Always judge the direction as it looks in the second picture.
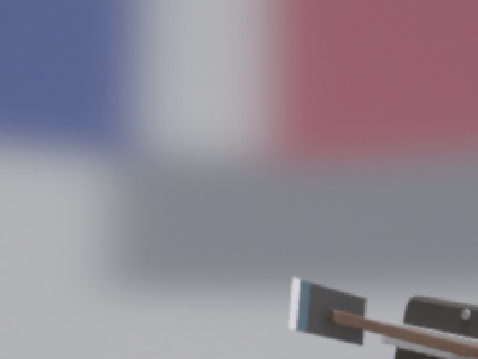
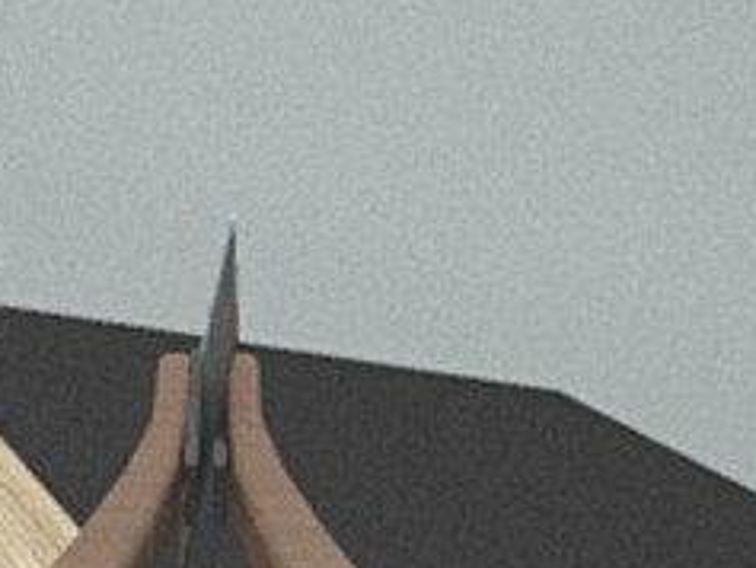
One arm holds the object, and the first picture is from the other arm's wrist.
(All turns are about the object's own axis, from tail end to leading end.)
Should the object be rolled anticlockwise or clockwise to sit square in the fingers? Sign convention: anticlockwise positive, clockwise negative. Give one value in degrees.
12.3
